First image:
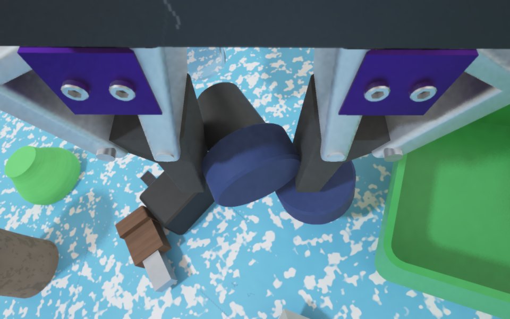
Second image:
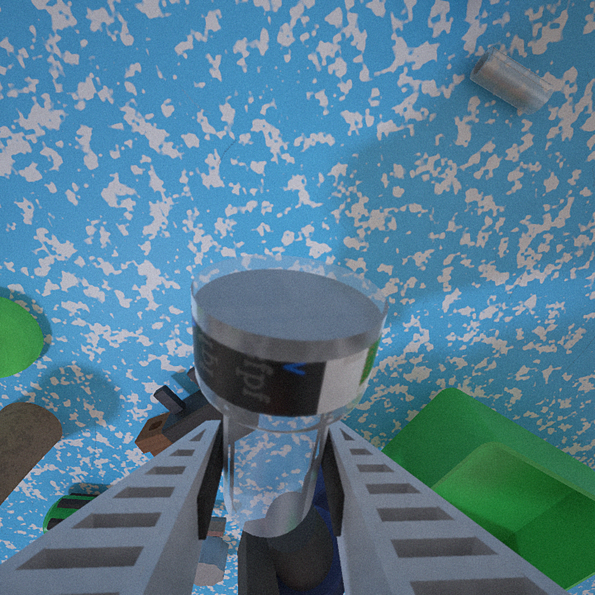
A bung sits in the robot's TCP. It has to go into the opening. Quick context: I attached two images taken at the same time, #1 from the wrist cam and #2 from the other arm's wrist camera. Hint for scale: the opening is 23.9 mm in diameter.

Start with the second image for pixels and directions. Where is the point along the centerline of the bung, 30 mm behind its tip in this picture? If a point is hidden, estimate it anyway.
(305, 554)

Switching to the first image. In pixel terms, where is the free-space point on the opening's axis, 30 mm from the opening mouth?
(196, 117)

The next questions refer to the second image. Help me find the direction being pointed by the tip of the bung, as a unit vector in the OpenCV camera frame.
[-0.19, -0.85, -0.50]

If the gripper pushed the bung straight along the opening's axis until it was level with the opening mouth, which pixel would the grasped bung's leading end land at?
(297, 479)

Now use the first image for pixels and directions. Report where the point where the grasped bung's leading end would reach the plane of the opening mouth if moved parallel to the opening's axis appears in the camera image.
(214, 56)

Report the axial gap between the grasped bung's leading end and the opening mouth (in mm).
22.4 mm

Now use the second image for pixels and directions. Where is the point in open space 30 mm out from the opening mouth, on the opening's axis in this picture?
(263, 537)

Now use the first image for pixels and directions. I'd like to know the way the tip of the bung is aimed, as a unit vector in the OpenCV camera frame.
[-0.42, -0.82, 0.39]

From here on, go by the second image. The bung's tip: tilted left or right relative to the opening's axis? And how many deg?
left, 16.7°

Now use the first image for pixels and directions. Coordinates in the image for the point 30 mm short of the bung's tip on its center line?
(249, 161)

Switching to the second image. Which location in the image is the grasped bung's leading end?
(290, 519)

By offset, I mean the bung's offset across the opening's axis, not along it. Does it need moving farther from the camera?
No.

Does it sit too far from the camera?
Yes.

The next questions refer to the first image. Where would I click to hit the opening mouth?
(193, 58)

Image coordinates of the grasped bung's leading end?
(218, 99)

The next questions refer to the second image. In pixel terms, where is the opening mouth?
(269, 485)

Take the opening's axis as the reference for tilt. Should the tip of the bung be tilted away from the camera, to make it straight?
Yes

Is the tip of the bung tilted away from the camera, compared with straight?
No

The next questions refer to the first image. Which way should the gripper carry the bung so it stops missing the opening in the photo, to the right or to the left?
It should carry it to the left.

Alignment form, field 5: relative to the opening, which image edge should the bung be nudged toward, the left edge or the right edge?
Left edge

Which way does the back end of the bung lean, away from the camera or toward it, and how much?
Toward the camera, 2.1 degrees.

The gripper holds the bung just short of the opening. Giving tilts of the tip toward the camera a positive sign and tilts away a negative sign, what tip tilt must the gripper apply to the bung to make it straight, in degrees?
+2.1°
